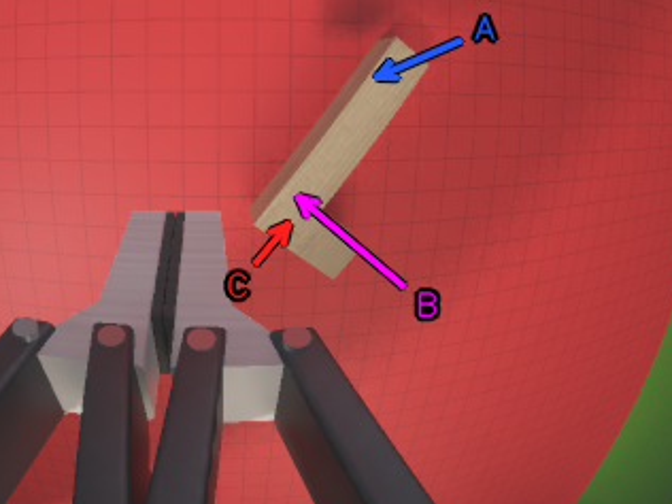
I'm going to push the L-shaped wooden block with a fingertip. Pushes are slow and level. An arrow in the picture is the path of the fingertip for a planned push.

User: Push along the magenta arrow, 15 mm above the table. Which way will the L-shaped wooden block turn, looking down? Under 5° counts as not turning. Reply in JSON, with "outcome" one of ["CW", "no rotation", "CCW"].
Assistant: {"outcome": "CW"}
